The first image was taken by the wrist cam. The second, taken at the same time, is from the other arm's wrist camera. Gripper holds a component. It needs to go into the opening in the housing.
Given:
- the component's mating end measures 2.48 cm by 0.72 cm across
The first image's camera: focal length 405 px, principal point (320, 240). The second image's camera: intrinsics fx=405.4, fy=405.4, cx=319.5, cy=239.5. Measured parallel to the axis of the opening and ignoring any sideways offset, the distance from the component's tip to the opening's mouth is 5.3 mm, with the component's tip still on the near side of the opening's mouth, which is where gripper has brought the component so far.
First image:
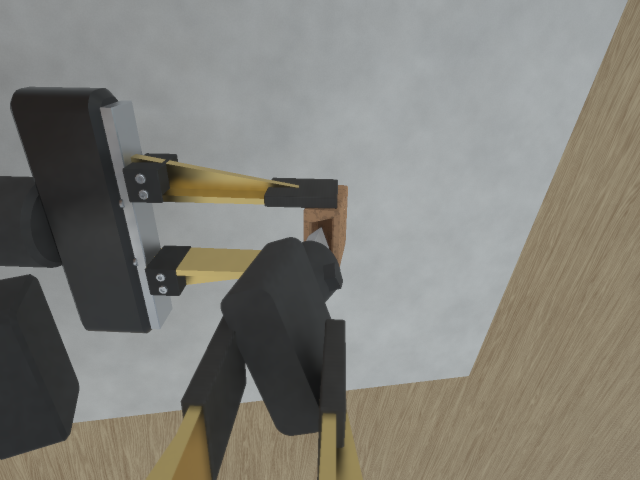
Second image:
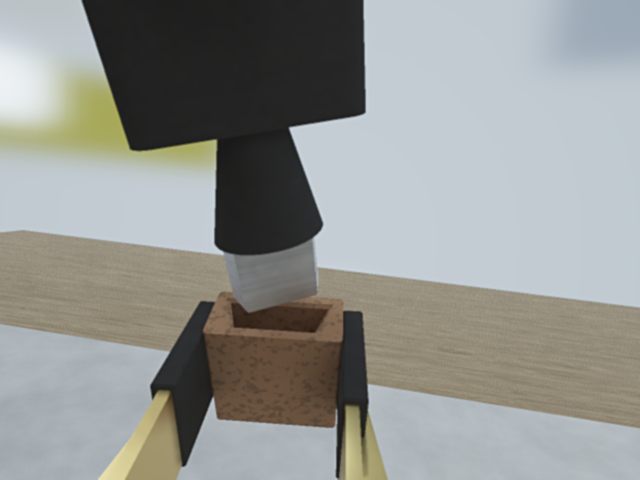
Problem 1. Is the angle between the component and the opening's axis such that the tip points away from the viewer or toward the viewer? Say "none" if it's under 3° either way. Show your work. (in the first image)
Tip at (322, 251)
50 mm back along its center line: (301, 302)
If it were straight, that would be at (301, 314)
The difference has a component of 11.3 px toward the viewer
At about 2.09 px/mm, that's 11.3 / 2.09 = 5.4 mm
Its back end leans asin(5.4 / 50) = 6° that way, so its tip points away from the viewer
Final answer: away
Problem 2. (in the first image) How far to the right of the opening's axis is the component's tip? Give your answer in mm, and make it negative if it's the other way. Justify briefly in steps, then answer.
Tip at (322, 251), opening at (321, 244)
Gap along the axis ≈ 5.3 mm
Pushed straight in, it lands at (324, 246)
Its miss has a component of 3.9 px to the right
Scale that way ≈ 2.0 px/mm
Offset = 3.9 / 2.0 = 2.0 mm
Final answer: 2.0
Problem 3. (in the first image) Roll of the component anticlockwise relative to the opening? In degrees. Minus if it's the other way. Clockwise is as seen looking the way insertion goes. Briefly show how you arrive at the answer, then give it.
Across its tip, its midline runs from (316, 253) to (329, 249)
Matched to the opening, that would run from (316, 250) to (329, 252)
So it's rolled about 21° anticlockwise
Final answer: 21
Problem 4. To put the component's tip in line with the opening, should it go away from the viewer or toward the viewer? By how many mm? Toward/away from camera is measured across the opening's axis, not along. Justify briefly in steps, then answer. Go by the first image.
The first image: tip at (322, 251), opening at (321, 244)
The second image: tip at (280, 296), opening at (276, 315)
Let g be the gap along the axis, d the offset away from the first image's camera, and s the offset to the right in the first image
s ≈ 2.0 mm
In the first image it looks 2.8 mm out along the axis: 0.5 g + 0.87 d - 0.01 s = 2.8
In the second image it looks 5.1 mm out along the axis: 0.75 g - 0.28 d + 0.6 s = 5.1
Solving: g = 5.3 mm, d = 0.2 mm
Final answer: 0.2 mm toward
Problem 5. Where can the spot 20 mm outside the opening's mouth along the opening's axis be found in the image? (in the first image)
(313, 265)
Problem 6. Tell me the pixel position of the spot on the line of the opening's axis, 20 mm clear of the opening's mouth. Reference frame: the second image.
(275, 255)
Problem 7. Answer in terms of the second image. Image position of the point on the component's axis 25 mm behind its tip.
(267, 217)
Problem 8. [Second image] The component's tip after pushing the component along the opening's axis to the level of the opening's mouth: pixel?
(280, 310)
